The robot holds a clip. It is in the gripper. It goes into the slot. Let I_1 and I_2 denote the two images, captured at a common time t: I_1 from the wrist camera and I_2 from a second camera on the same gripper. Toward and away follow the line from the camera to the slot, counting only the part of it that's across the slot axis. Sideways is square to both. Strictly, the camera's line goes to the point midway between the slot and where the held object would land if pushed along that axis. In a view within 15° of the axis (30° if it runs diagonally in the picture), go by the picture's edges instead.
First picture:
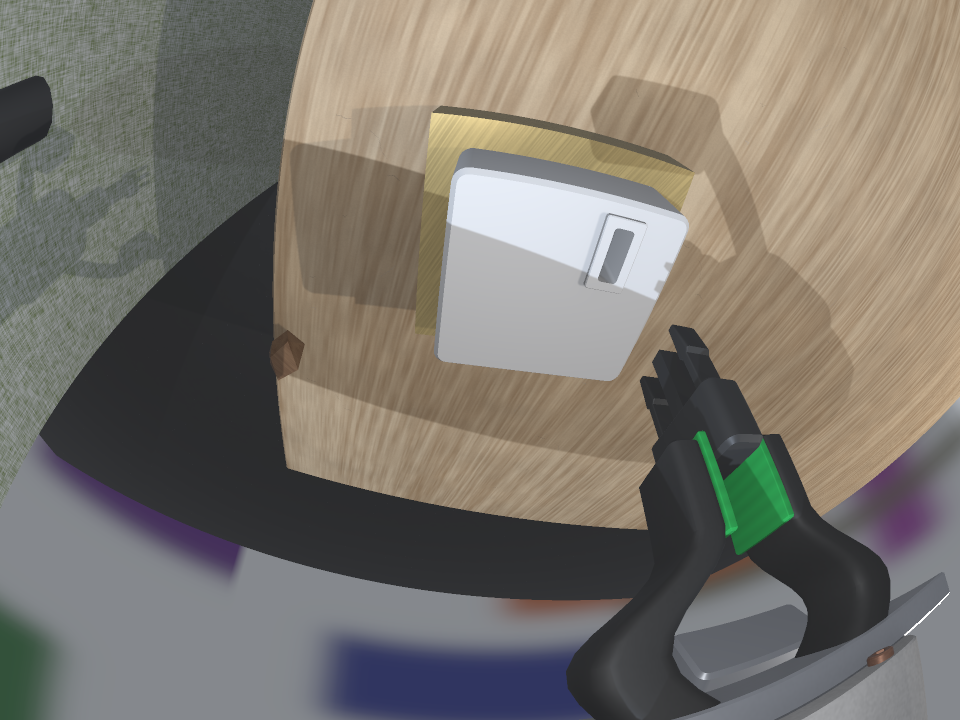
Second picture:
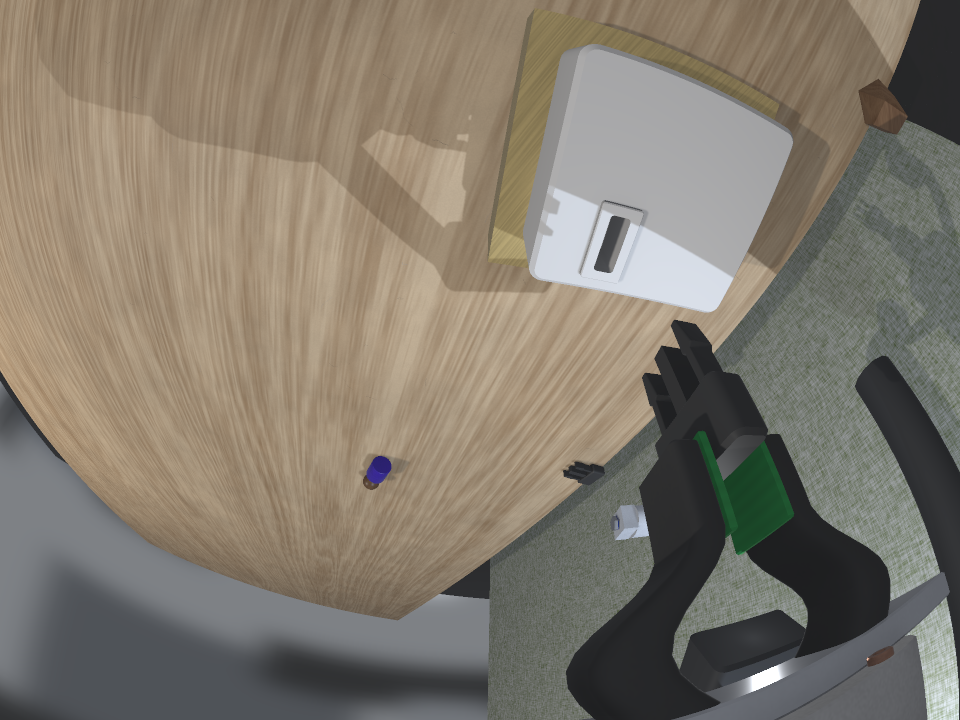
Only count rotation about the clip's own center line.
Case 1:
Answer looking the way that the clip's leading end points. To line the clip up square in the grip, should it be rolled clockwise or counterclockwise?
Counterclockwise
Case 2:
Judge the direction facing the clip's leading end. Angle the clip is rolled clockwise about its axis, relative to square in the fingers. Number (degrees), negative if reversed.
-6.8
